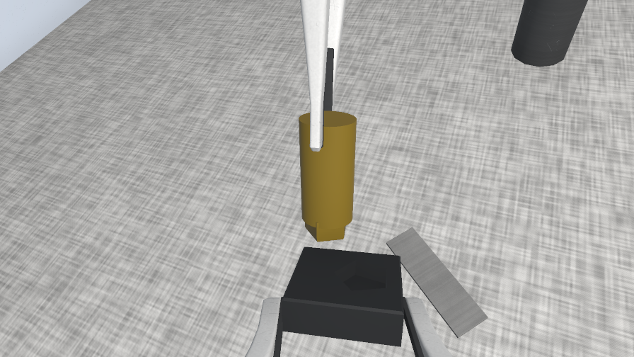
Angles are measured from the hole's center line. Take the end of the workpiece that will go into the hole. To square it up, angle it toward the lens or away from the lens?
Toward the lens
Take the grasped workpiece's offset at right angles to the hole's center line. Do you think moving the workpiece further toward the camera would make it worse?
No
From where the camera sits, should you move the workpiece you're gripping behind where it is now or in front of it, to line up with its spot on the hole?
In front
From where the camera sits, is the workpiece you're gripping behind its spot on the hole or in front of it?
Behind
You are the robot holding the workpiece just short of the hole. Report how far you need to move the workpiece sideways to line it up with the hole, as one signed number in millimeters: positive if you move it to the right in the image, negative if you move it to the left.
+17.6 mm
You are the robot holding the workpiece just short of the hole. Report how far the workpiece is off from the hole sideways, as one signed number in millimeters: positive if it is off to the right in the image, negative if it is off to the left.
-17.6 mm
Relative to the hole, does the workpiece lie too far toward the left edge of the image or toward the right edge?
It lies too far toward the left edge.
